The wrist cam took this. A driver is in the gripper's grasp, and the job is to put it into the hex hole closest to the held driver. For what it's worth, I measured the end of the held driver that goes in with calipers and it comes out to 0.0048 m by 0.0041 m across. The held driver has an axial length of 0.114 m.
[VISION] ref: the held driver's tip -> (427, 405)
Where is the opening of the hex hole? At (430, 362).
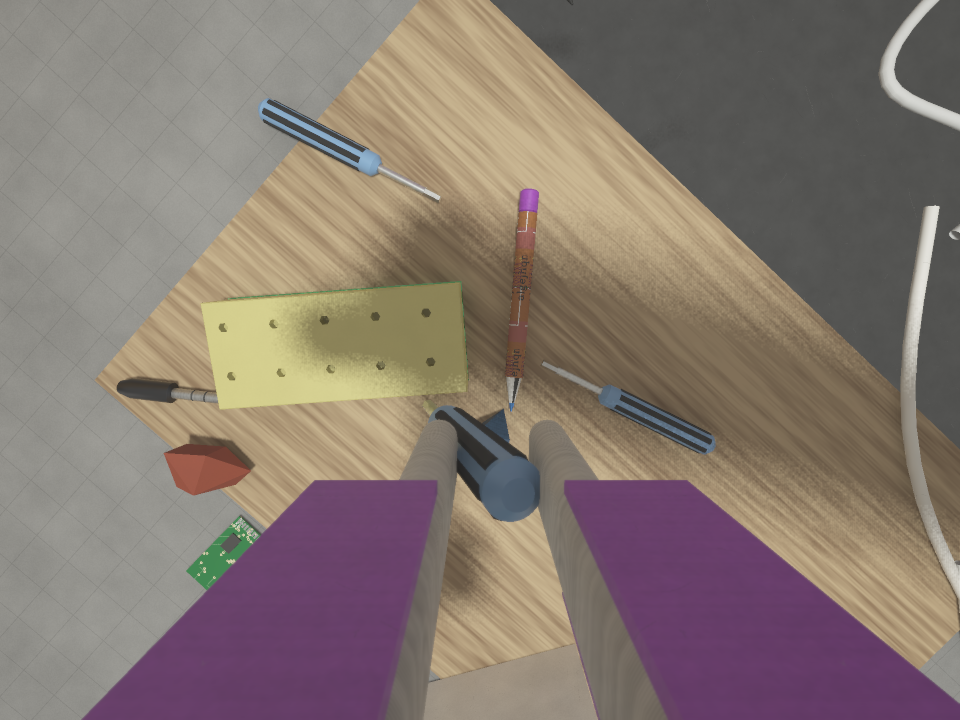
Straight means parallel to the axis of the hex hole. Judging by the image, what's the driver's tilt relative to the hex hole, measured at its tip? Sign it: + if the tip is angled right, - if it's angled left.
-14°
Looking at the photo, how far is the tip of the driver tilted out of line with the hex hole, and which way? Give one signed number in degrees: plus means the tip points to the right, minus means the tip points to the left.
-14°
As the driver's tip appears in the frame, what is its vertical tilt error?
Tip tilted down
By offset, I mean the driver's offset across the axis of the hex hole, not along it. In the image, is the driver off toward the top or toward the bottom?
Bottom
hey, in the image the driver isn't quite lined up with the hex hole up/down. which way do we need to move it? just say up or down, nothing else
up
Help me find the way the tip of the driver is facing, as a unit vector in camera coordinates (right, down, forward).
[-0.26, -0.06, 0.96]
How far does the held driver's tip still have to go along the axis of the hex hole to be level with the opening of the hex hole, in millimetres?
Hard to tell when looking along the axis: probably 39 to 66 mm. A look from the side would settle it.
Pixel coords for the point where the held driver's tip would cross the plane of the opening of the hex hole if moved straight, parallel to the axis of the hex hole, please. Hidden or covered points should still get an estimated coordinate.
(438, 373)
